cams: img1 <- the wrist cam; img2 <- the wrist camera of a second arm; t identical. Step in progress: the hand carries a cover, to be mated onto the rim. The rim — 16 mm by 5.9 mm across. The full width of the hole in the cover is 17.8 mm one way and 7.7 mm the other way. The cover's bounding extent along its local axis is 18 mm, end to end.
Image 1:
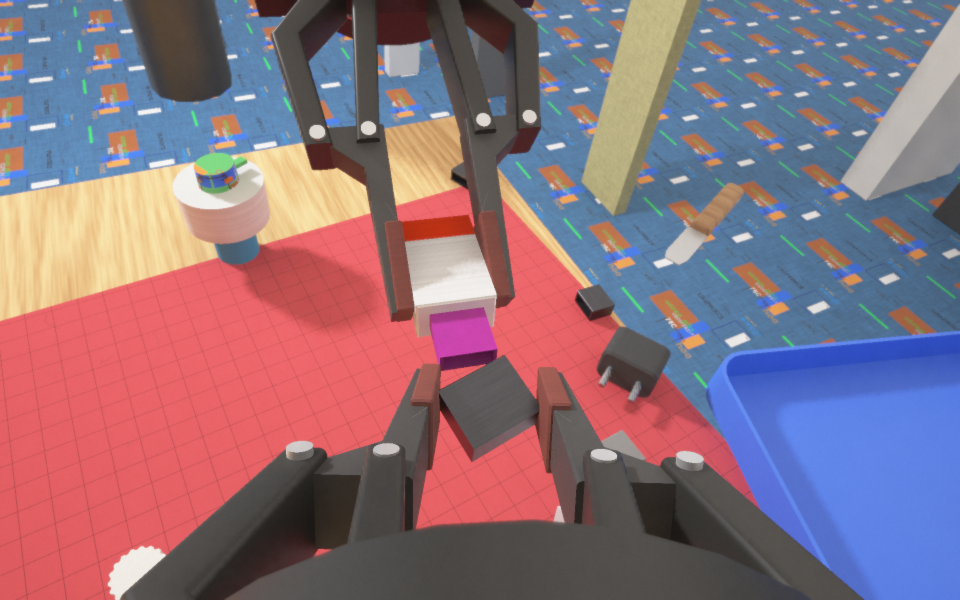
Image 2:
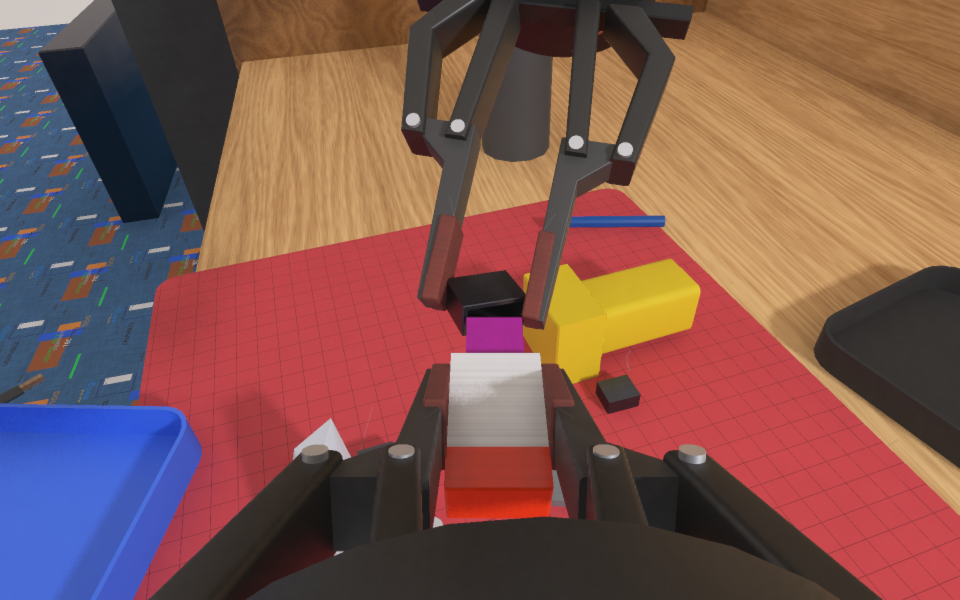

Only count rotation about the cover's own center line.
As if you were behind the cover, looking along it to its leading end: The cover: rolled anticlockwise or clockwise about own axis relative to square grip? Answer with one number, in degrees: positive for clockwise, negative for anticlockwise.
3
